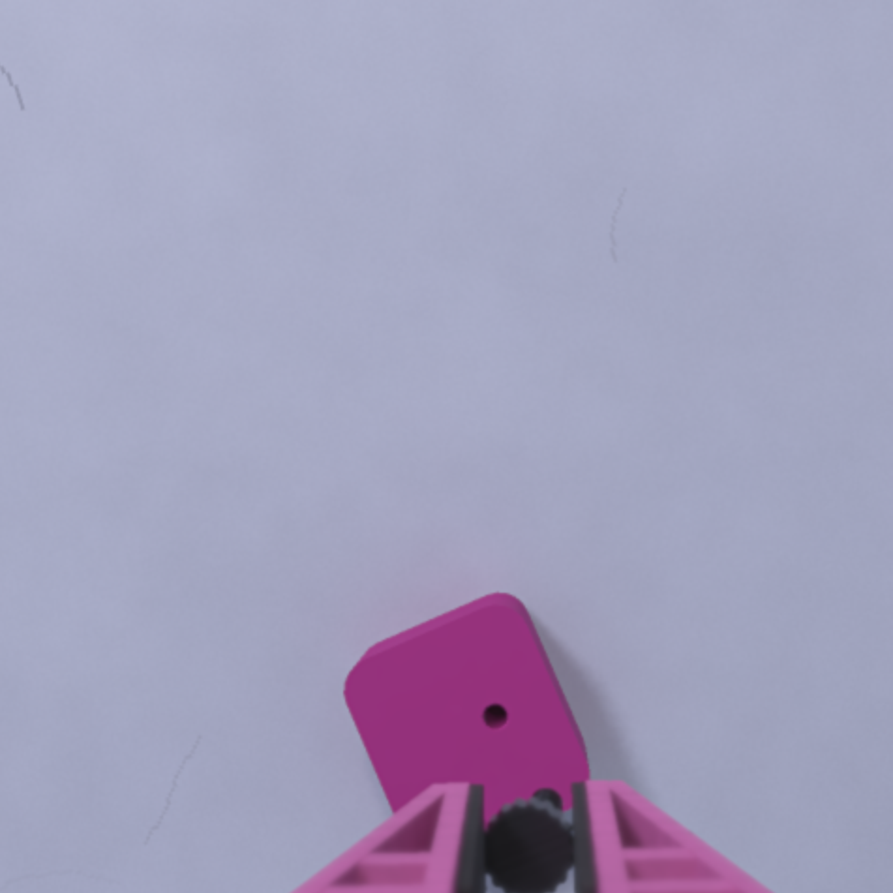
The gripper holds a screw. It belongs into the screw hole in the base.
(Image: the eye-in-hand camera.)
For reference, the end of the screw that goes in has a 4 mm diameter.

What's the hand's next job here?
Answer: Swing the screw's rear end 6° right and 2° down in the image, pivoting on its tip. Move the screw 8.8 mm left and 8.9 mm down in the image. Then slide it straight in.
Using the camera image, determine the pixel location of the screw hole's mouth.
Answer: x=495, y=717
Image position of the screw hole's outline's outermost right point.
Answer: x=507, y=717
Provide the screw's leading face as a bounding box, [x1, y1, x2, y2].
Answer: [529, 786, 564, 821]
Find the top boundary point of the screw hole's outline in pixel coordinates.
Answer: x=495, y=704
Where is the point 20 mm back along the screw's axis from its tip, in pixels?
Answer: x=526, y=851
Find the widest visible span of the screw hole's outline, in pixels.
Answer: 25 px
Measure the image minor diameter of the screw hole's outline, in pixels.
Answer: 24 px
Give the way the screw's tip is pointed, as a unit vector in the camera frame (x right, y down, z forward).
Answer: [0.13, 0.06, 0.99]
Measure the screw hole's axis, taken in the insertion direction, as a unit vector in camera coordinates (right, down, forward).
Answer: [0.02, 0.02, 1.00]
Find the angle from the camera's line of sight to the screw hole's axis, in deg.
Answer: 12°
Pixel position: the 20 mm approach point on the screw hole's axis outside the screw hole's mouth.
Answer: x=491, y=742
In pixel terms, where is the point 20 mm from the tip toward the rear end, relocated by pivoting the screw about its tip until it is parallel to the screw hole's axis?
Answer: x=548, y=860
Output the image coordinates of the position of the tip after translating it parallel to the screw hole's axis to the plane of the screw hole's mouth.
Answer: x=542, y=668
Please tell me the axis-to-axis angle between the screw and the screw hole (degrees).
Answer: 7°
